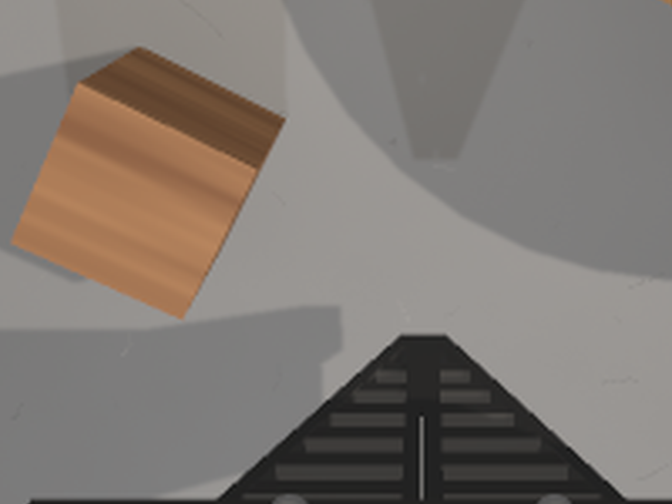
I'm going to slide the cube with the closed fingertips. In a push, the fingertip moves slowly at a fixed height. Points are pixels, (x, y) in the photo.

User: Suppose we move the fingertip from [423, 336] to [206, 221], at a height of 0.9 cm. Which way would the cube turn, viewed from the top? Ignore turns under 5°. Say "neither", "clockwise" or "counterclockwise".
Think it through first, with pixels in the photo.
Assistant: In the photo, it goes mostly left.
The center of mass is at [159, 175]. Projected to the push's height, it's at [171, 163].
The push's line passes below the center of mass.
Pushing left, below the center of mass, turns it clockwise.
Answer: clockwise
